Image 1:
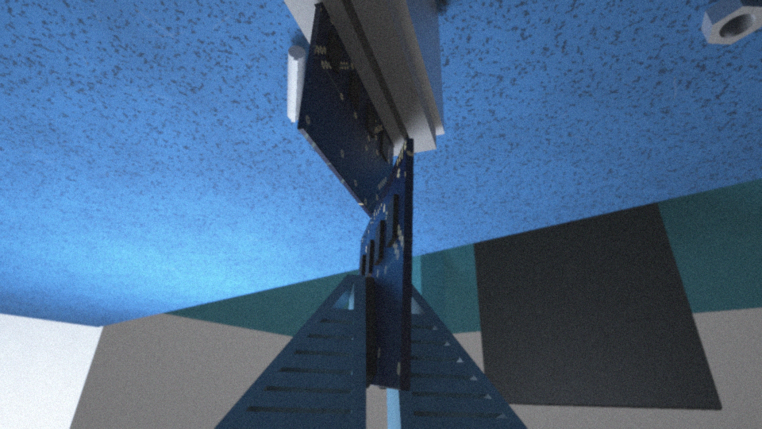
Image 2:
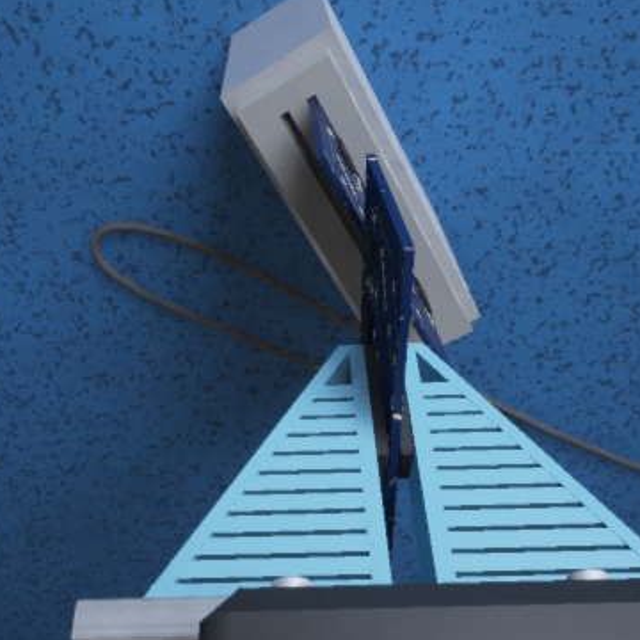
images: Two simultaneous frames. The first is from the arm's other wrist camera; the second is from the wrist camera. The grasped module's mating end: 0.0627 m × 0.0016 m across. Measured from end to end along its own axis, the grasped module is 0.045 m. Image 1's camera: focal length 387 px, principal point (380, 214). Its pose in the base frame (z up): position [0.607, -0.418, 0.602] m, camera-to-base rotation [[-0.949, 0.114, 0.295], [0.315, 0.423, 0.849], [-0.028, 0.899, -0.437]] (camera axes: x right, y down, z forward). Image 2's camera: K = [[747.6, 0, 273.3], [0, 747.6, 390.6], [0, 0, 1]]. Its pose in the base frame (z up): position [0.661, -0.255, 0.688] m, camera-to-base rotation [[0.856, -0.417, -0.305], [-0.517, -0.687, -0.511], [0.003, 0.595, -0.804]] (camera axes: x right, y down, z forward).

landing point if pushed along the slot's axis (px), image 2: (348, 223)
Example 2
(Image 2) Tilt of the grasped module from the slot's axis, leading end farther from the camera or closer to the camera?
farther
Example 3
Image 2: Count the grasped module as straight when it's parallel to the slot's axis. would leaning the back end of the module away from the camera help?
yes
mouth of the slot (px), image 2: (348, 223)
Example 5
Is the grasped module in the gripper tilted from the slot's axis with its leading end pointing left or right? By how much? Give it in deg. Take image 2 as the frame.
left, 1°
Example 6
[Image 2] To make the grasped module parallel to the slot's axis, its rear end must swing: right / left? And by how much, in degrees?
left, 1°
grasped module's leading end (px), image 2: (364, 306)
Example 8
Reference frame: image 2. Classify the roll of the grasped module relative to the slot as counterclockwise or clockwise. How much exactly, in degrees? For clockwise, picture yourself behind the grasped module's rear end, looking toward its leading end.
clockwise, 29°
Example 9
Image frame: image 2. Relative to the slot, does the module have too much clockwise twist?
Yes.
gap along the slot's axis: 41.1 mm
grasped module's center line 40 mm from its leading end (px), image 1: (372, 362)
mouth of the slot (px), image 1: (383, 86)
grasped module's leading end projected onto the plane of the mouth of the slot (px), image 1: (384, 86)
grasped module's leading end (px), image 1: (380, 202)
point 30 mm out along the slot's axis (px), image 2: (359, 280)
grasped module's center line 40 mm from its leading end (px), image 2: (392, 418)
